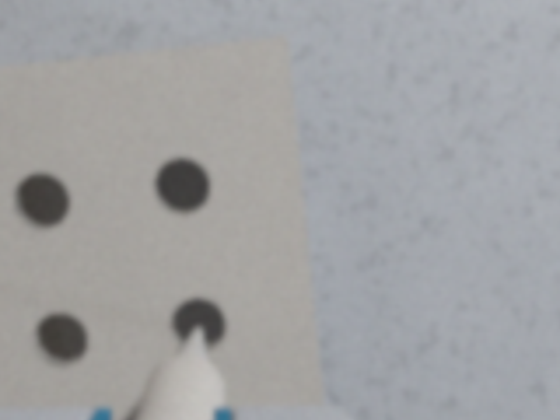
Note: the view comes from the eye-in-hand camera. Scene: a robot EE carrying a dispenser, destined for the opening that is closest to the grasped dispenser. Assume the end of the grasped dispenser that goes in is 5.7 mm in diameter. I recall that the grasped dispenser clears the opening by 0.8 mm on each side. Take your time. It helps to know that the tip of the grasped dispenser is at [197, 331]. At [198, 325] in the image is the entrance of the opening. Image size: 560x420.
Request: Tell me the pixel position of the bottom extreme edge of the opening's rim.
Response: [198, 353]
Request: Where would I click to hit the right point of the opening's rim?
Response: [226, 325]
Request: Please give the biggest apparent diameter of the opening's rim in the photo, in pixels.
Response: 56 px
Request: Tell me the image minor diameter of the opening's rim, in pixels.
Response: 54 px
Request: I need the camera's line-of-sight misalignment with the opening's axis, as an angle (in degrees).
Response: 10°
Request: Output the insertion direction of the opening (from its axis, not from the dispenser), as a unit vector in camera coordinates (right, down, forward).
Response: [-0.01, -0.22, 0.97]
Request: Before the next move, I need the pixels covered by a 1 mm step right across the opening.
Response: 7.6
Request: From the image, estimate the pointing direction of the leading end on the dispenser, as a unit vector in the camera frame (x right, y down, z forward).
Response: [0.00, -0.23, 0.97]
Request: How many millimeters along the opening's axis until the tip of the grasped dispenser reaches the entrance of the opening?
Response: Unclear when looking along the axis: about 0 to 4 mm. A look from the side would help.
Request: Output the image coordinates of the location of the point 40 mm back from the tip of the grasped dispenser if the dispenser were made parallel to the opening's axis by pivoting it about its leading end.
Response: [184, 398]
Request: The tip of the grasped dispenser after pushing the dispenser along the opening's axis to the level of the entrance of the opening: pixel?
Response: [197, 331]
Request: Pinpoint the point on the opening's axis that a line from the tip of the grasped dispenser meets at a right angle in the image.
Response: [198, 325]
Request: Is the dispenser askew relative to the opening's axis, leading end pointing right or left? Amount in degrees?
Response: 0°
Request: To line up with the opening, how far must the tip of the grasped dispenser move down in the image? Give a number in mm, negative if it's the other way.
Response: -1
